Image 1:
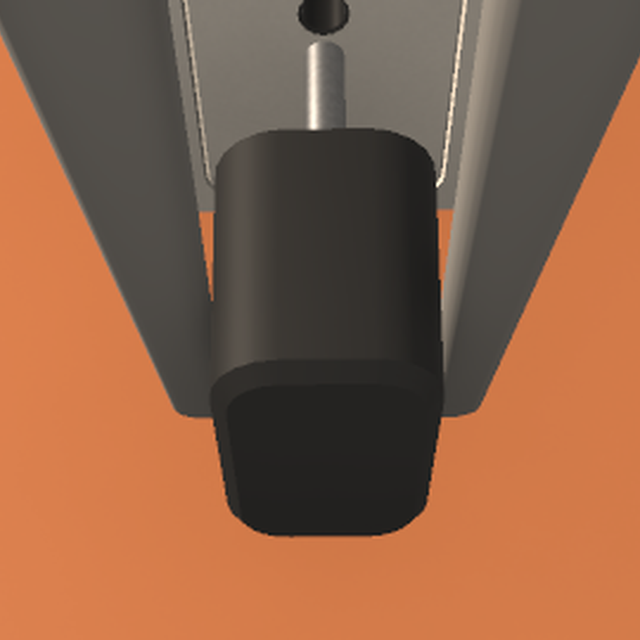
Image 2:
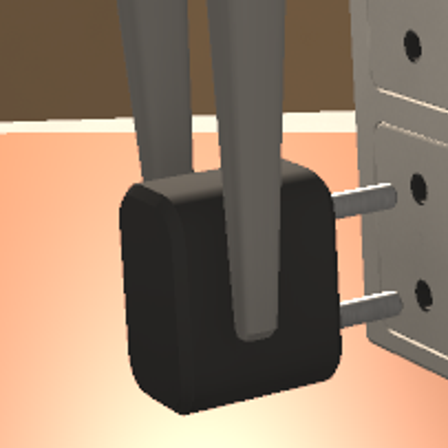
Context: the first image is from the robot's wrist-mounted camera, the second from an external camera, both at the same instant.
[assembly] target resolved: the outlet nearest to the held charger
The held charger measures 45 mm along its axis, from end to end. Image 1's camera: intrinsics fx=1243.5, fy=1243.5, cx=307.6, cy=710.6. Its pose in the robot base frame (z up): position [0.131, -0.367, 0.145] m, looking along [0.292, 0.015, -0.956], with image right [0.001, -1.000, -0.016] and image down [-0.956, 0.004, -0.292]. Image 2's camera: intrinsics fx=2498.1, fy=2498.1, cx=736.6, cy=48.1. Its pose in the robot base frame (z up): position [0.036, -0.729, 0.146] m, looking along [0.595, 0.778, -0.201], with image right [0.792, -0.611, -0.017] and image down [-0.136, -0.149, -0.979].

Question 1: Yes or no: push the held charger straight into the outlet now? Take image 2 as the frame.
Yes. It's lined up and straight, so guide it straight in.
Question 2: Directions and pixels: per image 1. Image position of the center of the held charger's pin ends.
(324, 119)
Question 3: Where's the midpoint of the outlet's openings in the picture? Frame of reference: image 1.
(324, 81)
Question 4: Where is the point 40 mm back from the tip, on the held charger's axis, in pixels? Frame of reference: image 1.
(326, 428)
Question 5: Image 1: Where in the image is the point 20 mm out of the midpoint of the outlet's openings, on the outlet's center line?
(324, 226)
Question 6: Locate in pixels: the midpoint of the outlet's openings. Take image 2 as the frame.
(421, 242)
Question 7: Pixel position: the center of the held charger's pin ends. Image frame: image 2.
(395, 249)
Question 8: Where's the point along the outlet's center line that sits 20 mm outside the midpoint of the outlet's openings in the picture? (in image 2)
(317, 264)
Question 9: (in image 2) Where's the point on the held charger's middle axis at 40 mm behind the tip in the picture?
(178, 295)
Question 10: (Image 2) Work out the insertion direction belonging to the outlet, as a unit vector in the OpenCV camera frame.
[0.79, -0.14, 0.60]
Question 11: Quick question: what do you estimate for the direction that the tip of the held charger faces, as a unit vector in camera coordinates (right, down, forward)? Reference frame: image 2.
[0.79, -0.14, 0.60]
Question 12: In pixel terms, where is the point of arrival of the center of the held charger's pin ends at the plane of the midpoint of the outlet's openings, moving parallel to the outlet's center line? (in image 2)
(421, 243)
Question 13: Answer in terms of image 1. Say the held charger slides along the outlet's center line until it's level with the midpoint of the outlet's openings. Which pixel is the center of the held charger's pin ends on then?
(324, 82)
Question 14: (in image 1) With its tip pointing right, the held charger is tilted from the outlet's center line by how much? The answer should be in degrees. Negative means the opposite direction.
0
